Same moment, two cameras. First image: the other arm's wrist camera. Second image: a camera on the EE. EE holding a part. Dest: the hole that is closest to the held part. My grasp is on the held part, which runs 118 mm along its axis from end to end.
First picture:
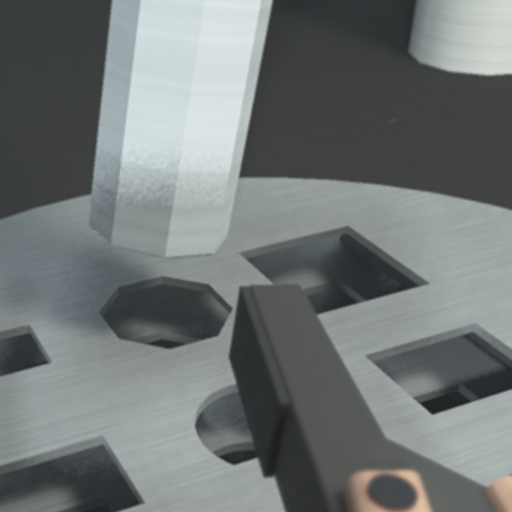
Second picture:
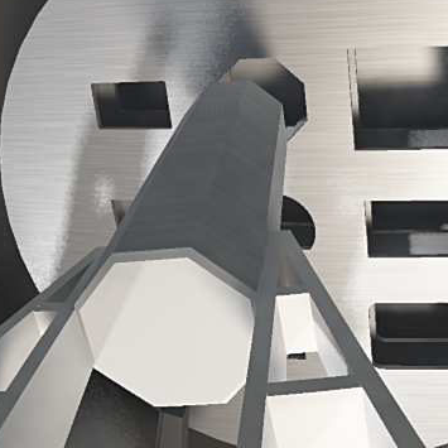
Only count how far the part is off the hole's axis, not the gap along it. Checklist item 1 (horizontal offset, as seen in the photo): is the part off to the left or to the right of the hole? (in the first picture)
Left
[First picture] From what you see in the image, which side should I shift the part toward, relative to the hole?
The right
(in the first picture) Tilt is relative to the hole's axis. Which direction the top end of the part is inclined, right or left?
It is inclined to the right.
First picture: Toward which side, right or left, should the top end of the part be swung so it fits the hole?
left
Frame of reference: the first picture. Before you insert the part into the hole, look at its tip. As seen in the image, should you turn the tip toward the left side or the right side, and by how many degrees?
The right side, 8 degrees
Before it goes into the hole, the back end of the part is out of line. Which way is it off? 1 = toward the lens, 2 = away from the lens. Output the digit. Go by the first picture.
2
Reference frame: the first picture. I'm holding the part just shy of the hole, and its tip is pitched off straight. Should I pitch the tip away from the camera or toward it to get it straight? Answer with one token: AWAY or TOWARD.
AWAY
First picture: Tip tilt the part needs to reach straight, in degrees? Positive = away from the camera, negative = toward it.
+8°
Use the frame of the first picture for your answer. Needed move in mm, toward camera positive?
-1.3 mm
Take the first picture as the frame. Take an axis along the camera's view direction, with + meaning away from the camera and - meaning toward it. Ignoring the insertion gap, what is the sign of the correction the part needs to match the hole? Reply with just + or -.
+
